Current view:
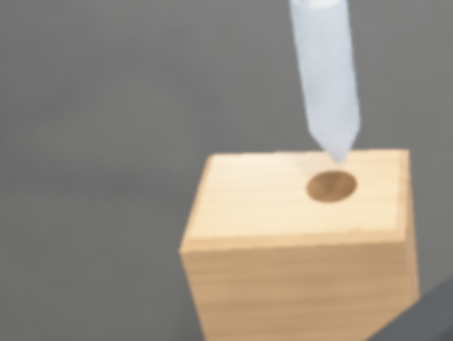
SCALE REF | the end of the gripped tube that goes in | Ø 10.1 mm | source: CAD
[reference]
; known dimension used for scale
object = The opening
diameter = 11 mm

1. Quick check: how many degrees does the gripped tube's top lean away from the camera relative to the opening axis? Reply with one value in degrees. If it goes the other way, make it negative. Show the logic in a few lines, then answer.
If it were straight, the gripped tube would be seen about 51° from end-on
It's seen about 50° from end-on
Its top leans 51 - 50 = 1° nearer to the camera, so its tip points further from the camera
Answer: -1
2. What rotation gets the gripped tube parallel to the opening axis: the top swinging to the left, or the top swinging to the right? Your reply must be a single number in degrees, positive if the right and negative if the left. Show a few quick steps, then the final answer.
Tip at [339, 159]
30 mm back along its center line: [323, 40]
If it were straight, that would be at [323, 38]
The difference has a component of 0.1 px to the right
At about 5.4 px/mm, that's 0.1 / 5.4 = 0.0 mm
Its top leans asin(0.0 / 30) = 0° that way
Answer: 0
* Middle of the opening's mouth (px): [331, 186]
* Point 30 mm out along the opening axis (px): [315, 71]
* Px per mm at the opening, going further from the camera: 3.0
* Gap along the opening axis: 7.6 mm
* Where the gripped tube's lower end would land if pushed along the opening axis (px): [342, 186]
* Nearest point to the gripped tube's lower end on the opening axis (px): [327, 159]
